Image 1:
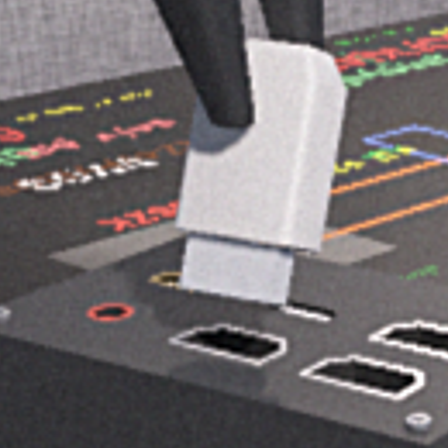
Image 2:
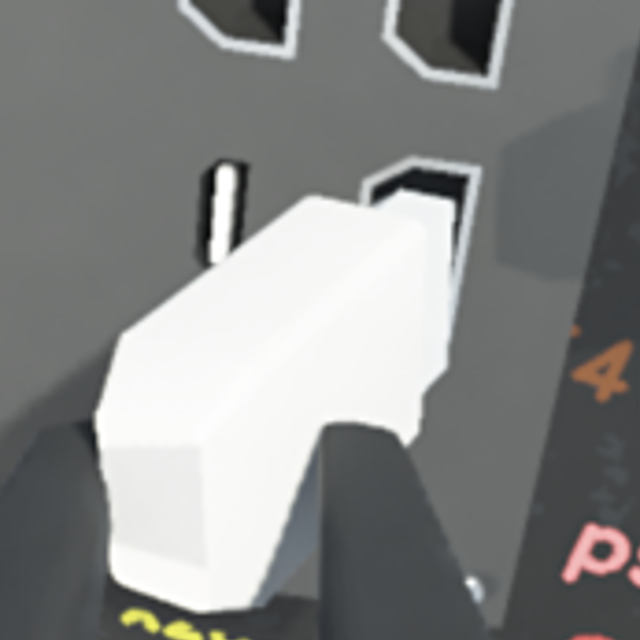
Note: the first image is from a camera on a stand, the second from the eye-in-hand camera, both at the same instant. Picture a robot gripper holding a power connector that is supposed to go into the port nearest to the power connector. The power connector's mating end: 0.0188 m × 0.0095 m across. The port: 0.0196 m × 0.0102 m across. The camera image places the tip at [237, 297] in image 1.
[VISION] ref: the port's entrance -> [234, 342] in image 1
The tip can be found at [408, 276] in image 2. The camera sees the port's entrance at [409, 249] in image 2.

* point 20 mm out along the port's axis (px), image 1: [228, 240]
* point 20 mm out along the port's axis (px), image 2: [398, 340]
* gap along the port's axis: 0.0092 m
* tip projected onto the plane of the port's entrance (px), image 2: [413, 237]
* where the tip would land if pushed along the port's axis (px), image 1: [240, 344]
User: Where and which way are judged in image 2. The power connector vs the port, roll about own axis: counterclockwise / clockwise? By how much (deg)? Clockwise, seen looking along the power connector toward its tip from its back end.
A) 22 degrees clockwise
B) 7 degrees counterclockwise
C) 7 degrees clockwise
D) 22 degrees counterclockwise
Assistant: B
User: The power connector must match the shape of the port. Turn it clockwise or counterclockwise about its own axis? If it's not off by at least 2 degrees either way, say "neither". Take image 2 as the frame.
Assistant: clockwise
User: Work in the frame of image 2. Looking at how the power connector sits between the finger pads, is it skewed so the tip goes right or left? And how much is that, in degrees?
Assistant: 28 degrees right
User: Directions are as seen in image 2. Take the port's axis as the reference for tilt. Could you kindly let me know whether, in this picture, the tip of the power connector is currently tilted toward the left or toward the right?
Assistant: The tip is tilted toward the right.
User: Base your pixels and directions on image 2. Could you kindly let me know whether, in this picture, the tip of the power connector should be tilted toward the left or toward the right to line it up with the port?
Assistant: The tip should be tilted toward the left.
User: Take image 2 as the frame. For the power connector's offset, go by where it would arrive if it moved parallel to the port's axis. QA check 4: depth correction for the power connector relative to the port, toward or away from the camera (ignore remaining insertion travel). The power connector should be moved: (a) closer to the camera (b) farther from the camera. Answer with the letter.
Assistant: b
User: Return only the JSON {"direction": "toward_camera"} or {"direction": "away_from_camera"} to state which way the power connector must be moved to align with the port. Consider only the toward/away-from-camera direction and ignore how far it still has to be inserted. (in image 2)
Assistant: {"direction": "away_from_camera"}
